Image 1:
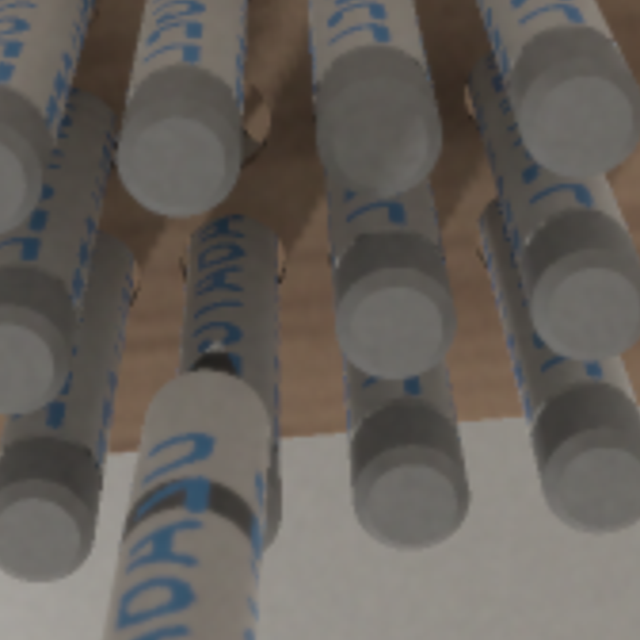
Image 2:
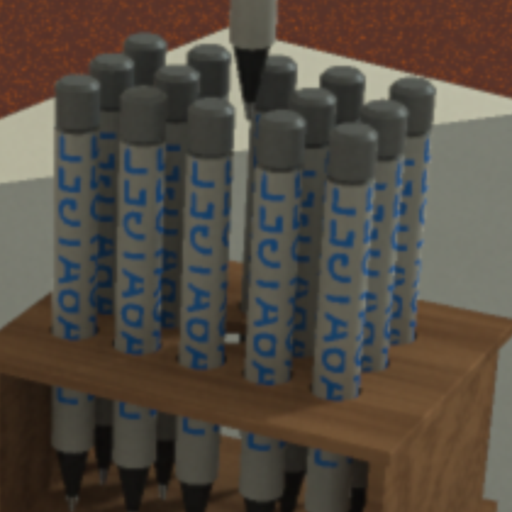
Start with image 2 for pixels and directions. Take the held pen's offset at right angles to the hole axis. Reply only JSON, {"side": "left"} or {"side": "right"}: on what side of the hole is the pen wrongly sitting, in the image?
{"side": "right"}

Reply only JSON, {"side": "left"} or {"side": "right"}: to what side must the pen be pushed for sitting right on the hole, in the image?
{"side": "left"}

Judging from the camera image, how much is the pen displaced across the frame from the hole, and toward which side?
1 mm toward the right

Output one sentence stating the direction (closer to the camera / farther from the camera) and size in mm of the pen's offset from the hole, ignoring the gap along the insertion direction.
The pen is 4 mm farther from the camera.

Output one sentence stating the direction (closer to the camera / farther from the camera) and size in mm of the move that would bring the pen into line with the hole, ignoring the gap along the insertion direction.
Move it 4 mm closer to the camera.

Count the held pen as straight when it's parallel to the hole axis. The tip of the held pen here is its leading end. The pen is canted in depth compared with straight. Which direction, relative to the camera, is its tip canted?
Away from the camera

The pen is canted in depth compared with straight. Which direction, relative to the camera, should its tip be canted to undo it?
Toward the camera

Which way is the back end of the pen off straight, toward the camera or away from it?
Toward the camera, by 3°.
